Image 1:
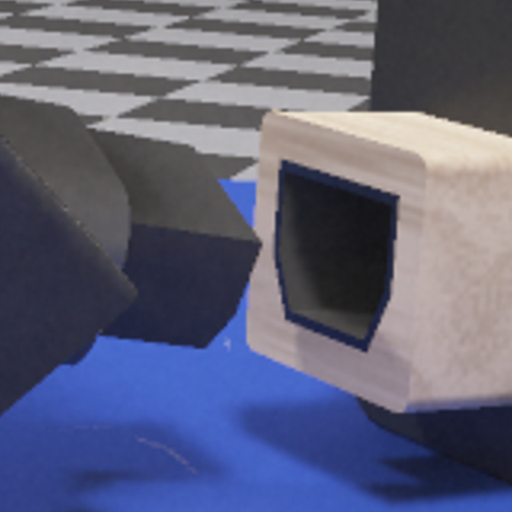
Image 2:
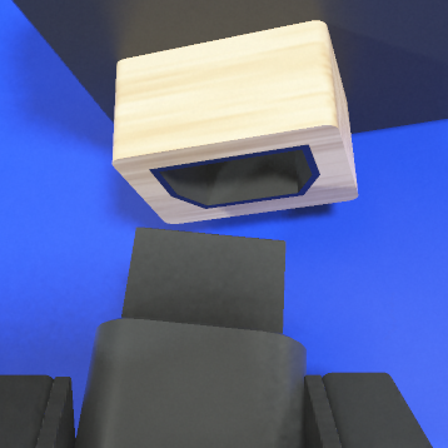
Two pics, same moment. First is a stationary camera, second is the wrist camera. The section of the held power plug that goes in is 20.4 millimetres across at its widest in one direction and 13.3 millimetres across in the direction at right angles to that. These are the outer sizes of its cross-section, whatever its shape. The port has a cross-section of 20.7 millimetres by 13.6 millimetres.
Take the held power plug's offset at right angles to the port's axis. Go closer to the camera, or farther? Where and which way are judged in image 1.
Closer.
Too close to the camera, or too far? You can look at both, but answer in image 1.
Too far.
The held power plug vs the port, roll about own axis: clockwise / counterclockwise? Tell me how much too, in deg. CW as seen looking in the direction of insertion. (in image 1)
Clockwise, 18°
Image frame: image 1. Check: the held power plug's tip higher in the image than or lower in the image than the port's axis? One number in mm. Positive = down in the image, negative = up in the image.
-0.7
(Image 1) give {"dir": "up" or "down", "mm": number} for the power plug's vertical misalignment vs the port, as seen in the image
{"dir": "up", "mm": 0.7}
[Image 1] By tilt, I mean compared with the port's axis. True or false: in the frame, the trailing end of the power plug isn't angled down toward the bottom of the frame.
True
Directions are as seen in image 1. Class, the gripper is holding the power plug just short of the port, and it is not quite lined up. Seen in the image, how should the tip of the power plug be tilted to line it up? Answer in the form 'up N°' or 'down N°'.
up 9°
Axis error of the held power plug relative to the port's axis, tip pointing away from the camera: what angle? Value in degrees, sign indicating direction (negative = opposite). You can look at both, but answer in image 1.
-2
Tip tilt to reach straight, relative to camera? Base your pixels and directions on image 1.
2° away from the camera.
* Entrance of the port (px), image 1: (331, 256)
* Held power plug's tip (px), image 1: (206, 253)
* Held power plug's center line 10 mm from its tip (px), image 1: (110, 239)
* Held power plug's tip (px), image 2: (209, 255)
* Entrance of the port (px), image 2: (240, 180)
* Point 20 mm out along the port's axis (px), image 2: (246, 314)
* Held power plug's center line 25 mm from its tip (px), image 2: (191, 434)
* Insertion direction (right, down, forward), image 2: [-0.01, -0.89, 0.46]
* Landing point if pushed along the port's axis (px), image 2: (208, 186)
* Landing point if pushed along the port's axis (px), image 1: (305, 250)
